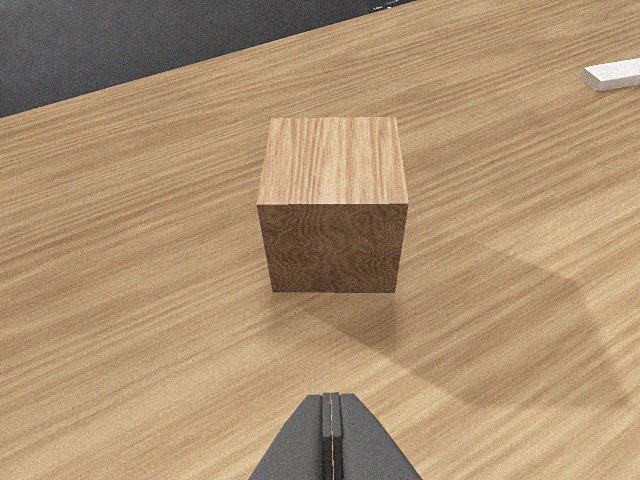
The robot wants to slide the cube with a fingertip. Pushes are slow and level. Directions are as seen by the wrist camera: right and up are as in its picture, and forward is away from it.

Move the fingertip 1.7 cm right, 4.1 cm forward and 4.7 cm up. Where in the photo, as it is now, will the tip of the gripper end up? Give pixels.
(370, 257)

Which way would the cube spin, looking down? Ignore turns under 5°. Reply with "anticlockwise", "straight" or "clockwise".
anticlockwise
